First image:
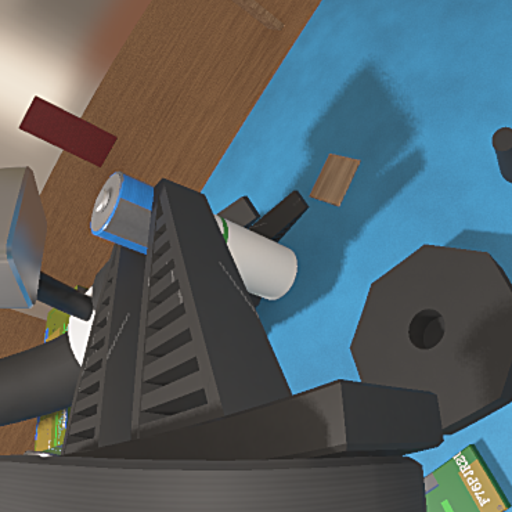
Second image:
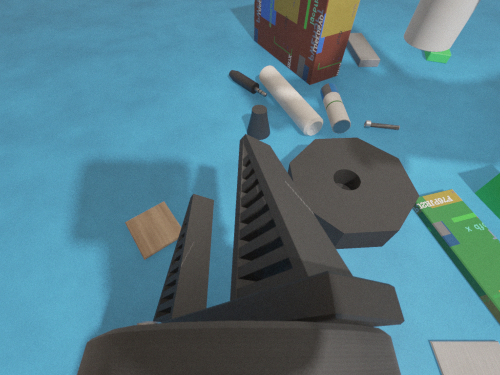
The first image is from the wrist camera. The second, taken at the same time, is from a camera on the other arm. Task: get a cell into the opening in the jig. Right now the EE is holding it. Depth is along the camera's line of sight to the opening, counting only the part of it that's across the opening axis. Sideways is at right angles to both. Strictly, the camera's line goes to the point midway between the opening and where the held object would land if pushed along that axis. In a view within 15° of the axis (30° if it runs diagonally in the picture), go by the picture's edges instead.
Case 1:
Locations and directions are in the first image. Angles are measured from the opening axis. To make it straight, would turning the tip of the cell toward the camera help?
No
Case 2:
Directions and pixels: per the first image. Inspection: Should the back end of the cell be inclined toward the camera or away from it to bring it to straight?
The back end should be inclined 2° toward the camera.
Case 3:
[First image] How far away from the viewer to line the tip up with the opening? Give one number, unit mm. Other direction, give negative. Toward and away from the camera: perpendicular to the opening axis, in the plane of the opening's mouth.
-4.3
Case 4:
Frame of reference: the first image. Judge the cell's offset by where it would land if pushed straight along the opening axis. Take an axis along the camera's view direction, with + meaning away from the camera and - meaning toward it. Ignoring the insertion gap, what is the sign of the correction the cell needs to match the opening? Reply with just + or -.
-
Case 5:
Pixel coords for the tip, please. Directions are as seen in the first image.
(278, 273)
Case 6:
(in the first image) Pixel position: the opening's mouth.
(426, 329)
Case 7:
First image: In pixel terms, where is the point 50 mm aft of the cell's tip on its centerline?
(105, 202)
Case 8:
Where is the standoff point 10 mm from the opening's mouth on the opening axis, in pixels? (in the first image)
(415, 323)
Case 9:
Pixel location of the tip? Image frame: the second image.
(426, 41)
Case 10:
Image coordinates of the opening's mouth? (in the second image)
(347, 179)
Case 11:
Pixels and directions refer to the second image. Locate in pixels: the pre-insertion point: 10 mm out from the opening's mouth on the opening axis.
(352, 168)
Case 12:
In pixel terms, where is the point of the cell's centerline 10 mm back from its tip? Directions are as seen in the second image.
(446, 5)
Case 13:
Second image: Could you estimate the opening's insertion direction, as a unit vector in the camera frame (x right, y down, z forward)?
[-0.01, 0.59, 0.80]
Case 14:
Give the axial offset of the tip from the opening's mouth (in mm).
79.2 mm
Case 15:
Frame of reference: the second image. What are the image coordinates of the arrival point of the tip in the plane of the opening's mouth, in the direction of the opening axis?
(348, 187)
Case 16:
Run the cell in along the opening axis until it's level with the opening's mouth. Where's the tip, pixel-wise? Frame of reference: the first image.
(413, 334)
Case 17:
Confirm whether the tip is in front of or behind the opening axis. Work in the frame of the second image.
In front
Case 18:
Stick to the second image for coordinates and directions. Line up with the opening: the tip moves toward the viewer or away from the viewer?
Away
